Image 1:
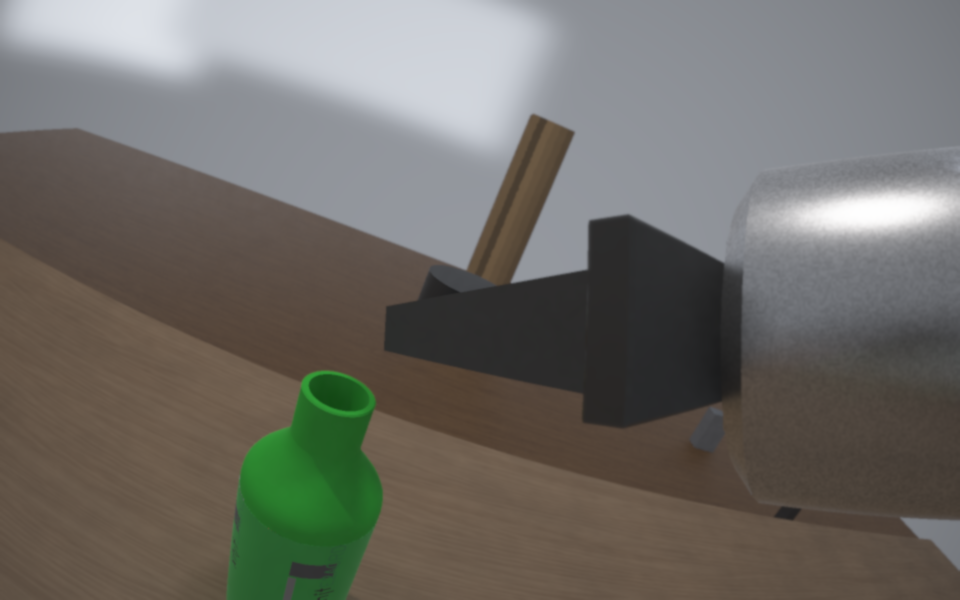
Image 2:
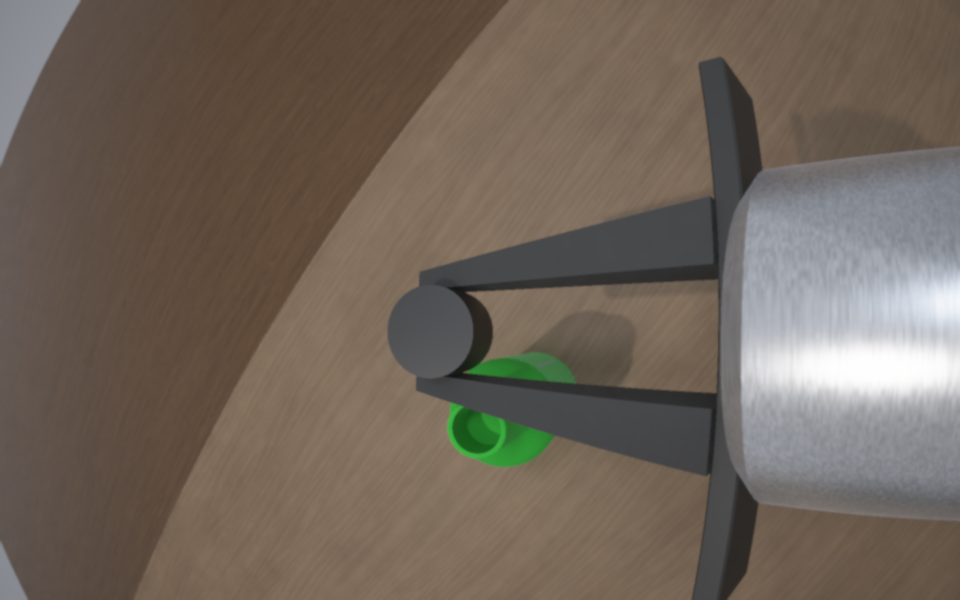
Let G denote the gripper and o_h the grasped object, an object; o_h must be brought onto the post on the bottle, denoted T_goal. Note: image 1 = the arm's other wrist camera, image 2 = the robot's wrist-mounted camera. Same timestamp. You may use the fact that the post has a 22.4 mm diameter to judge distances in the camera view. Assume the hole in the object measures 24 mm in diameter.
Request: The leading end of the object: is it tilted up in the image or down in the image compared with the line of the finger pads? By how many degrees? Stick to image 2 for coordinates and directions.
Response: 0 degrees
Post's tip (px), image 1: (339, 391)
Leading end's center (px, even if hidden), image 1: (446, 340)
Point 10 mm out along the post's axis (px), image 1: (348, 362)
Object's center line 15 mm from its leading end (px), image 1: (463, 299)
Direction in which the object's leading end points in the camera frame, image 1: [-0.37, 0.89, 0.27]
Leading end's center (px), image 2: (453, 332)
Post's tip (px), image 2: (476, 429)
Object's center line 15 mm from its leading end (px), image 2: (436, 331)
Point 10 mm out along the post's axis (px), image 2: (467, 434)
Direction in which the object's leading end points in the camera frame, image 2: [0.30, 0.07, 0.95]
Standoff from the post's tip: 17 mm
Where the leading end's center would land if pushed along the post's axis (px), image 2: (470, 332)
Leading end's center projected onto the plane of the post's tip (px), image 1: (428, 384)
